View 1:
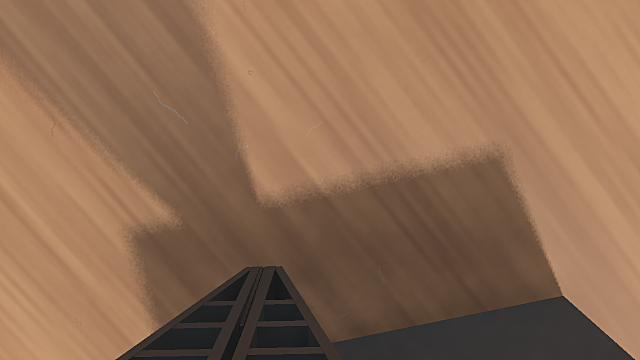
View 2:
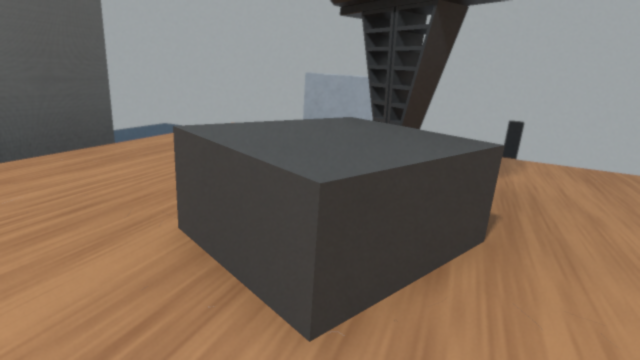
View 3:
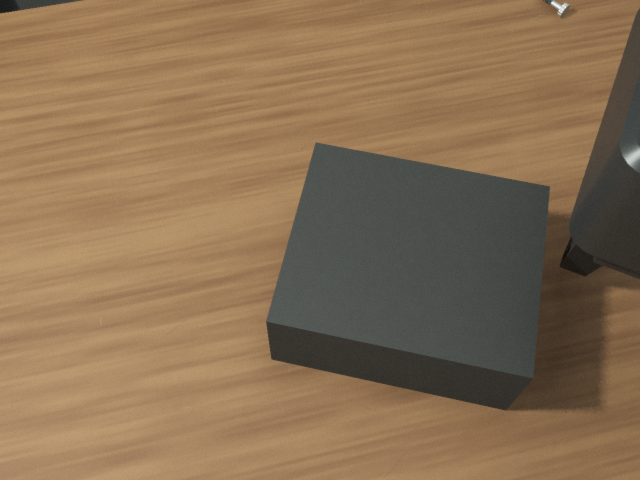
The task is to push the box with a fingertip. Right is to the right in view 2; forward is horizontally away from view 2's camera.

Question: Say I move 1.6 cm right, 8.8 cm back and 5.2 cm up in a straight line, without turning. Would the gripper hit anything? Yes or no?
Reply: Yes
